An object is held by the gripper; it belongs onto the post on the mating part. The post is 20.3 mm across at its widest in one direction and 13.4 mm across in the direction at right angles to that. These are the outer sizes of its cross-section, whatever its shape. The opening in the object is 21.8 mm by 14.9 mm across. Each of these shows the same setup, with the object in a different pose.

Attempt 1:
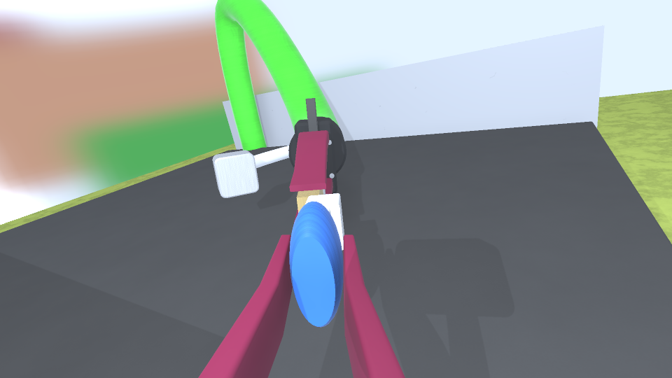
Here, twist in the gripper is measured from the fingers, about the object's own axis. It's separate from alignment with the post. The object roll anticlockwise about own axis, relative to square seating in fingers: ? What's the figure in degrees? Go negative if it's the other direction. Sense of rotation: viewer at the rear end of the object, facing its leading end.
6
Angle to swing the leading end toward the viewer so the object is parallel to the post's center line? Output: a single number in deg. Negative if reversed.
4
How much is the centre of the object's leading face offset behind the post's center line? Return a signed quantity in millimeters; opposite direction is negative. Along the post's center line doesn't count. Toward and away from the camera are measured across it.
-2
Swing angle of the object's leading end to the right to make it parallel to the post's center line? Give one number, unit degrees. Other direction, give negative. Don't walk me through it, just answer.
-4
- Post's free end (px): (309, 212)
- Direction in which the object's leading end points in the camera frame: [0.03, -0.24, 0.97]

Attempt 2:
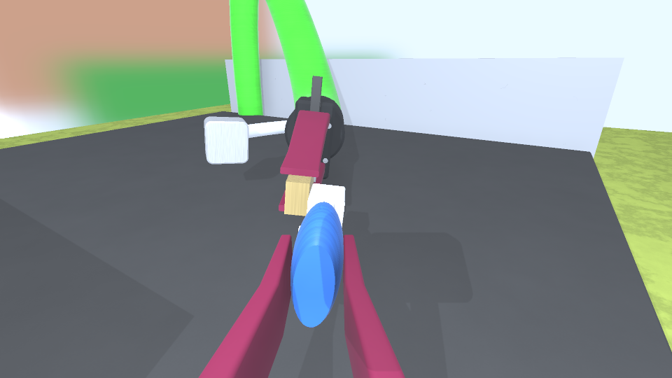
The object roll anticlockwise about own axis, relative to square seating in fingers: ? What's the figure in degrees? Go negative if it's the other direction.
-6
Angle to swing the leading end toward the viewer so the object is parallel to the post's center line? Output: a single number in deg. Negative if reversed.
1
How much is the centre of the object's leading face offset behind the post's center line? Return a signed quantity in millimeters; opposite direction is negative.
0
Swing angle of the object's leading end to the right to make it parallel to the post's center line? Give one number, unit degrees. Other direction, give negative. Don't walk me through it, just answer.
-2
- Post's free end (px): (296, 199)
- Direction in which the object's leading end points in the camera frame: [0.04, -0.35, 0.94]

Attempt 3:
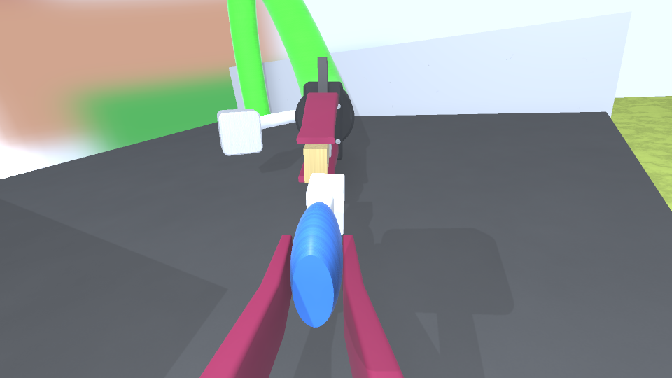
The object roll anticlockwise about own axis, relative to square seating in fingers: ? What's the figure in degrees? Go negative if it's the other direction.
0
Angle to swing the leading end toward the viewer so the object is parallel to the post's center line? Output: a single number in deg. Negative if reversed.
-7
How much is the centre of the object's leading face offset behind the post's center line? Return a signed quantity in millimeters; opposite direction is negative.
11
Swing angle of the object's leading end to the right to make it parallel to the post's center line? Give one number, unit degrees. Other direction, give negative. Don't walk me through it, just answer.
-2
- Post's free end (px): (315, 166)
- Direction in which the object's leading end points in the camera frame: [0.05, -0.47, 0.88]

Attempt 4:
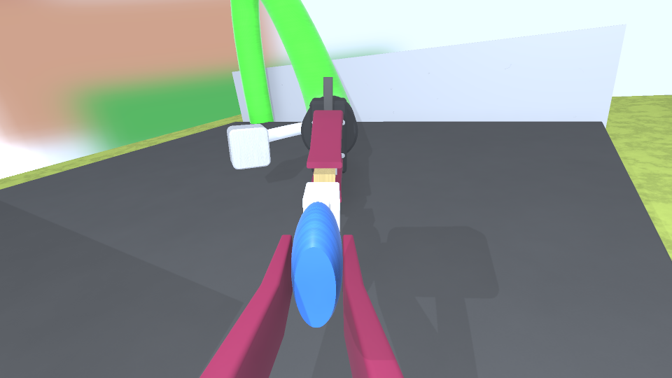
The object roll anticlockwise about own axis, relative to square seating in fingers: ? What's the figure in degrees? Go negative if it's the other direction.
0
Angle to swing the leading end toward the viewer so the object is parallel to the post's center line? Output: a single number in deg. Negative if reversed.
0
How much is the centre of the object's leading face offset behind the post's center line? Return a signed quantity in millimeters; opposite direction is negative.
0
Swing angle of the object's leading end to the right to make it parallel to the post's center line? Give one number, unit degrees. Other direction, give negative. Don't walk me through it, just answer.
0
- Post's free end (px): (324, 189)
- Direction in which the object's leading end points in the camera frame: [0.00, -0.38, 0.93]
